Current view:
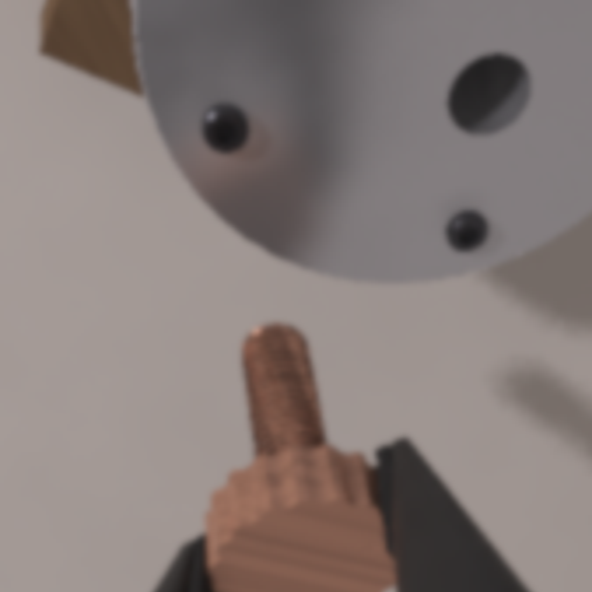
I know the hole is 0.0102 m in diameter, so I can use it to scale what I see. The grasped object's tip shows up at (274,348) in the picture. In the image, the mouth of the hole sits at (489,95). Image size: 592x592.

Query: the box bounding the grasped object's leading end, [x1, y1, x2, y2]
[241, 321, 307, 373]
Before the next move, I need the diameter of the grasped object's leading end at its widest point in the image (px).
66
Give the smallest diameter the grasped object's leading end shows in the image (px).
51
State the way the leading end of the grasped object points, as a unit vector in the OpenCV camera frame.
[-0.13, -0.74, 0.66]
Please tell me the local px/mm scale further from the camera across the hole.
7.7
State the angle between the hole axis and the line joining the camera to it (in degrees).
32
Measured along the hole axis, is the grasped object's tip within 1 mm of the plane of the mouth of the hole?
yes
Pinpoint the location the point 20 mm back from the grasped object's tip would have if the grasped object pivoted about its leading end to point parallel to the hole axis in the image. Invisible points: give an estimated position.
(290,446)
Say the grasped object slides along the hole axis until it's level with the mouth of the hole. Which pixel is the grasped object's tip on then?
(274,347)
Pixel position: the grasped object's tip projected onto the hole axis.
(489,96)
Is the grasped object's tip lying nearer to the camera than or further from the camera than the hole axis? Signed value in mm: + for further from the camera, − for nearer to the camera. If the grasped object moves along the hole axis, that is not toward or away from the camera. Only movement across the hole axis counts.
26.5
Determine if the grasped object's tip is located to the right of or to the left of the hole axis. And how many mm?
36.1 mm left
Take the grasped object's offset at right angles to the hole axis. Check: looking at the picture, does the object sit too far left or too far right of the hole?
Too far left
